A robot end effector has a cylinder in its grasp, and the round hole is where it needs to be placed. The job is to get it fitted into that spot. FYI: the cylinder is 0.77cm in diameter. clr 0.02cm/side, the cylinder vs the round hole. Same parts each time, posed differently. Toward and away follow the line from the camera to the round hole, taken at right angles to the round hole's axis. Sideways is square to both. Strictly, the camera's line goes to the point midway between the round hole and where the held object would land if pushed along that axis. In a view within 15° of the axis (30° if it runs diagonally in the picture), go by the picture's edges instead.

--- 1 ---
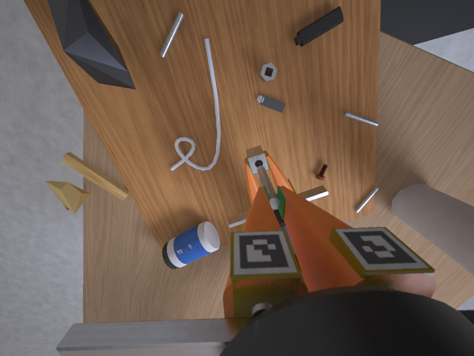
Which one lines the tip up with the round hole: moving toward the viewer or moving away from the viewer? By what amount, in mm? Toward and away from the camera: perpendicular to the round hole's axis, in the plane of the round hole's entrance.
0 mm
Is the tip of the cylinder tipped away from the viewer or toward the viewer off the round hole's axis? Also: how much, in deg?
0°
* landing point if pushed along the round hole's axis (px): (258, 163)
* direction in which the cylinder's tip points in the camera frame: [-0.01, -0.39, 0.92]

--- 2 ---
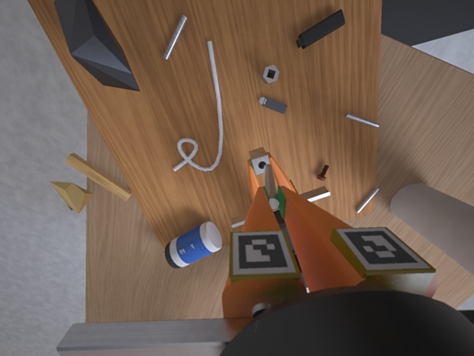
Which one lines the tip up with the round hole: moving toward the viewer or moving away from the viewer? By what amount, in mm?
away, 3 mm
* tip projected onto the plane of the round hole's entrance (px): (265, 161)
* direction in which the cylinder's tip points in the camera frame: [0.10, -0.43, 0.90]

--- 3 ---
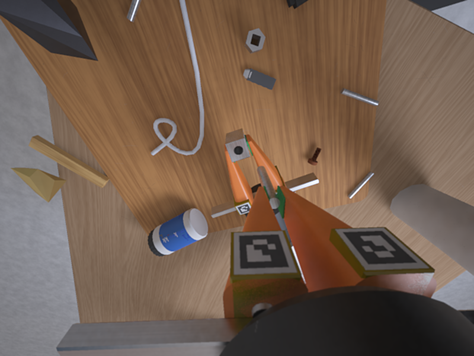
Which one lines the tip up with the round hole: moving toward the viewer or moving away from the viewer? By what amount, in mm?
toward, 22 mm
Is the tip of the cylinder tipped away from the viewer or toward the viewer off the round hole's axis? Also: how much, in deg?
away, 6°
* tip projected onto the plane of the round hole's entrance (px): (261, 169)
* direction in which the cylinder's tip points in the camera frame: [-0.01, -0.39, 0.92]

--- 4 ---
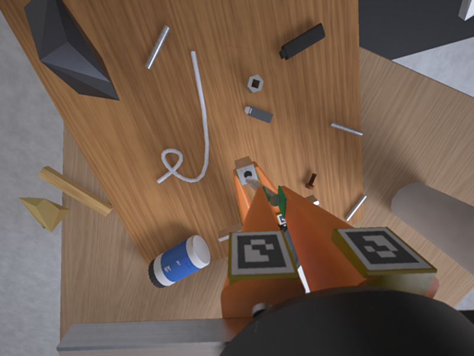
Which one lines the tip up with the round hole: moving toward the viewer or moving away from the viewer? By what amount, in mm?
toward, 2 mm
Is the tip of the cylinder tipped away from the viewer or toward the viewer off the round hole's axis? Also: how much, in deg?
away, 5°
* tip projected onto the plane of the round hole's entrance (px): (248, 176)
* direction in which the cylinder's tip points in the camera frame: [-0.21, -0.20, 0.96]

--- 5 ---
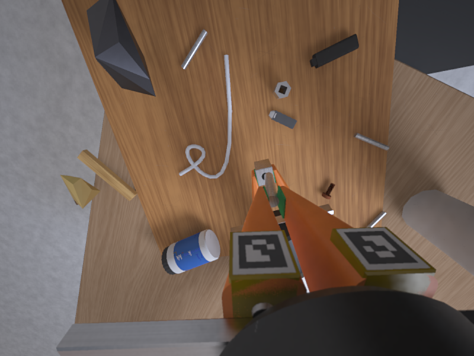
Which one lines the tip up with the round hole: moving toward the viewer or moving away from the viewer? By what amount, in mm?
away, 5 mm
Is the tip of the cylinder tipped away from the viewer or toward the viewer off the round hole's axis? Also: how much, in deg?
away, 5°
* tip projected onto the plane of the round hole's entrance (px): (267, 170)
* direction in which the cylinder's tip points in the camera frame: [0.12, -0.27, 0.95]

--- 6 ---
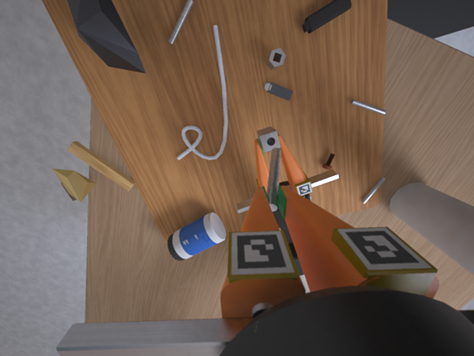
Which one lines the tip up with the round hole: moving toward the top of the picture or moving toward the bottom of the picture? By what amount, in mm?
up, 3 mm
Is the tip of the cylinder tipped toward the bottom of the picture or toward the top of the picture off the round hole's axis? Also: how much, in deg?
up, 23°
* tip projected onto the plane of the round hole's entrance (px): (270, 144)
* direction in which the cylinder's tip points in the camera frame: [0.20, -0.70, 0.69]

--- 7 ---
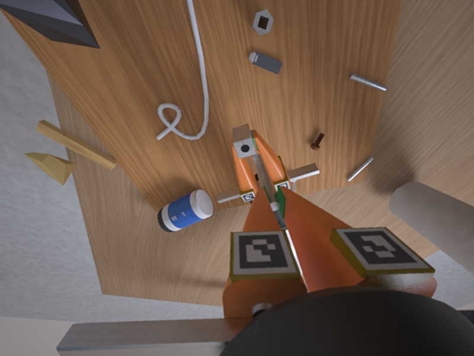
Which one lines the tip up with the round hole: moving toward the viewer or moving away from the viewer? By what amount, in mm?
toward, 5 mm
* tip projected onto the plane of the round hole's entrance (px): (256, 151)
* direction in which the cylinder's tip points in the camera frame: [-0.09, -0.61, 0.79]
